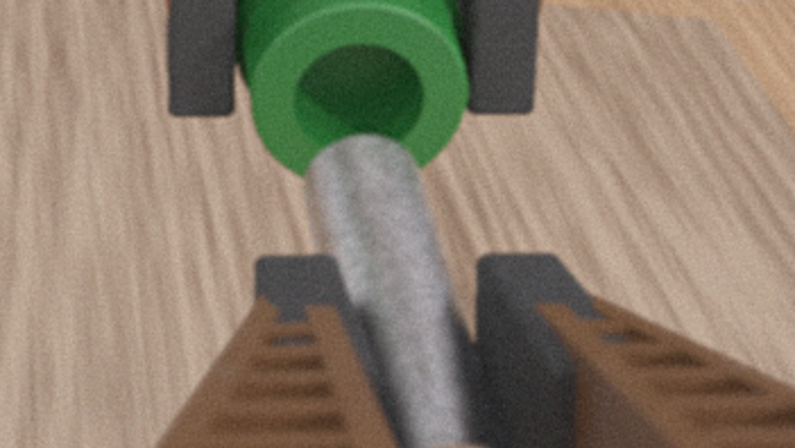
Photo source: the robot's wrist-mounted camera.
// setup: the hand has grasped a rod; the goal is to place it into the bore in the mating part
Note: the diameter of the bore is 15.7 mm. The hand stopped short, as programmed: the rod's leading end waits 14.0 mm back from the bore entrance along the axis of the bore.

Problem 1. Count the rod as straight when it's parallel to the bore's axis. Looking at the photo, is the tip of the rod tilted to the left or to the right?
To the left.
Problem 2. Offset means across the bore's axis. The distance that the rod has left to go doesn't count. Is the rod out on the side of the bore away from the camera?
Yes
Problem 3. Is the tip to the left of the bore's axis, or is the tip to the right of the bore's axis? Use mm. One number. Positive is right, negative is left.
-1
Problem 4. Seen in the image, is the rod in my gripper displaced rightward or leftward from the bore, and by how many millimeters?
Leftward, 1 mm
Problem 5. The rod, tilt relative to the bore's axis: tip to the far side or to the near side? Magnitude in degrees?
near side, 1°
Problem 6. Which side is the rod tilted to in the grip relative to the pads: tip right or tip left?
left
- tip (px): (361, 185)
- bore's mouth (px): (358, 101)
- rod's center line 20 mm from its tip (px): (390, 296)
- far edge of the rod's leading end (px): (369, 231)
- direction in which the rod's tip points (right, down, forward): [-0.08, -0.52, 0.85]
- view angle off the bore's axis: 32°
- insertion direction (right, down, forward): [-0.02, -0.51, 0.86]
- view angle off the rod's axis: 36°
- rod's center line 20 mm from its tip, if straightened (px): (380, 294)
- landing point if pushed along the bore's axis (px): (350, 119)
